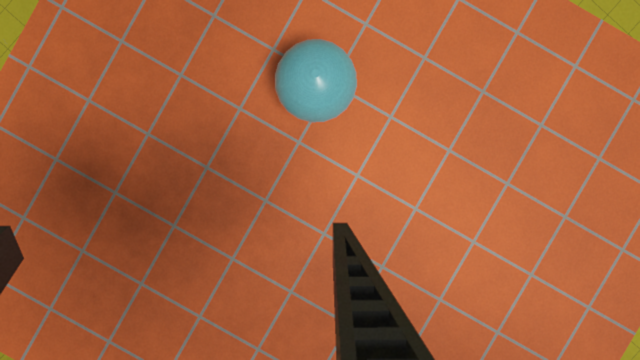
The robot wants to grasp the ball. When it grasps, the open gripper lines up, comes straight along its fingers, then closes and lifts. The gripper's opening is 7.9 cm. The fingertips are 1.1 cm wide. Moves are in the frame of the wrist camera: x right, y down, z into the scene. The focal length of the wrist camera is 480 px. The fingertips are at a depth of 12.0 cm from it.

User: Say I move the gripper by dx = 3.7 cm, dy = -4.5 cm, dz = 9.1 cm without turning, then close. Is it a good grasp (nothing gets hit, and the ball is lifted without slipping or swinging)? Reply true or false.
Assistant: false
